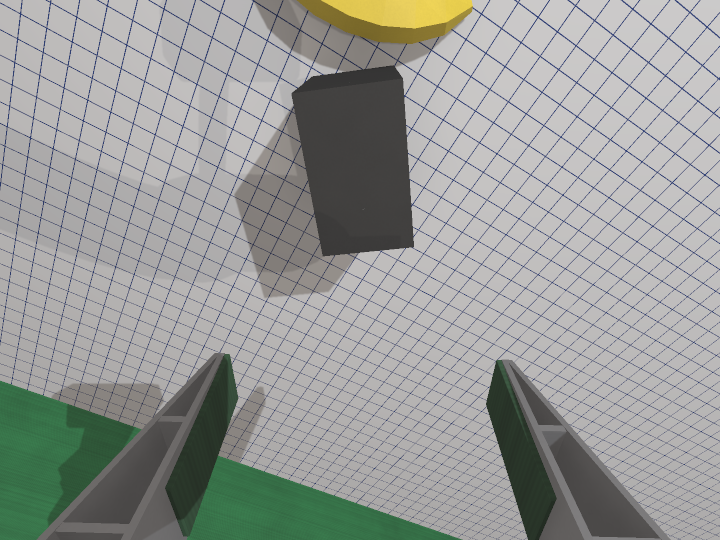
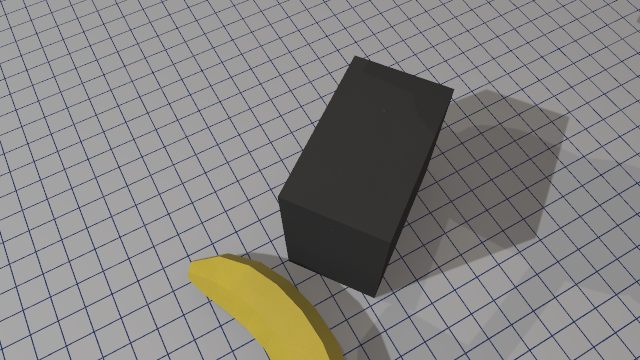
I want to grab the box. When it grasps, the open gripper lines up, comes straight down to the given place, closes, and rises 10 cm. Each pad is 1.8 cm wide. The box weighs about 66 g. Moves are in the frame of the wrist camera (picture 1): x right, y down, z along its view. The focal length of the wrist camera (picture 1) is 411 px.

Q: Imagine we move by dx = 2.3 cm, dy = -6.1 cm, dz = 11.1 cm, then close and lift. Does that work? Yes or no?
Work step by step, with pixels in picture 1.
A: Open fingertips: (336, 215) and (468, 218)
Their height above the table: 4.2 cm
Way in: a finger hits the box at (330, 223).
Answer: No

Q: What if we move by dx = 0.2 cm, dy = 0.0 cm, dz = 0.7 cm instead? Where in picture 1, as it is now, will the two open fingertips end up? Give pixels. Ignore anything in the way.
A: (248, 370) and (489, 375)

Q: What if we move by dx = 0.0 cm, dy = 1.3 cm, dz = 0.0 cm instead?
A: (234, 422) and (490, 428)

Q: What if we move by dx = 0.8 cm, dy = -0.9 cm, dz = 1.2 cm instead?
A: (272, 337) and (504, 342)

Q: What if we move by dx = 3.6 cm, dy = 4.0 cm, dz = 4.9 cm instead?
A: (358, 444) and (540, 449)

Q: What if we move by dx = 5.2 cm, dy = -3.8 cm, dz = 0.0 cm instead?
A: (413, 245) and (670, 250)

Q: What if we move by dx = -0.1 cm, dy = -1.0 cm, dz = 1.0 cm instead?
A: (242, 337) and (477, 342)

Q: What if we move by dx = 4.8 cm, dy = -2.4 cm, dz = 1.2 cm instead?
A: (395, 290) and (628, 295)
